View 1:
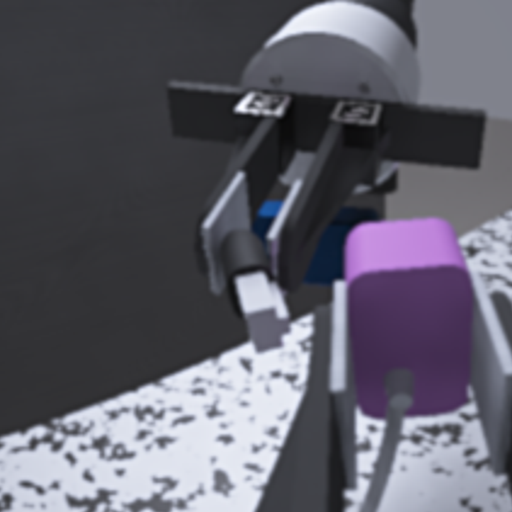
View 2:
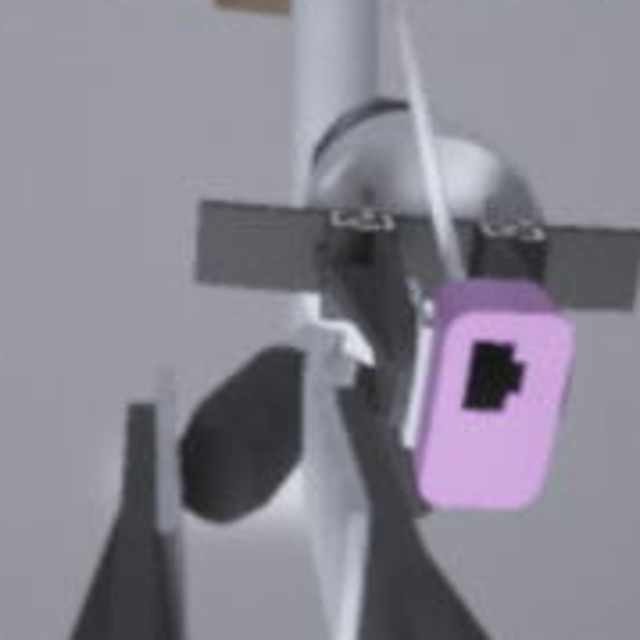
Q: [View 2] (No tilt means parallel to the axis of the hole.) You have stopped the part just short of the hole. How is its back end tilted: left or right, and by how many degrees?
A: Left, 17.0°
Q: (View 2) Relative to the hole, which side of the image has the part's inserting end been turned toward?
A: Right
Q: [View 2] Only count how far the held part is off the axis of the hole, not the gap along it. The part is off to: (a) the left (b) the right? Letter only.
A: a
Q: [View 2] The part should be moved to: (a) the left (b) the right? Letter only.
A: b
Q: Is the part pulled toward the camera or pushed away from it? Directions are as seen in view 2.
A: pulled
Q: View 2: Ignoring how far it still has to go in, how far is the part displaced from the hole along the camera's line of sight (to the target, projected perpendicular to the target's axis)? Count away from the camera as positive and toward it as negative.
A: -10.9 mm
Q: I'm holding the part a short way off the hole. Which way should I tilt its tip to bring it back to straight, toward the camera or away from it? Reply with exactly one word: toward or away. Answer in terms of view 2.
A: toward
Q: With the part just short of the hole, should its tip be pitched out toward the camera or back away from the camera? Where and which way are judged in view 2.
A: Out toward the camera
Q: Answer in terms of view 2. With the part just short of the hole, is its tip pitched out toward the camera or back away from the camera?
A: Back away from the camera
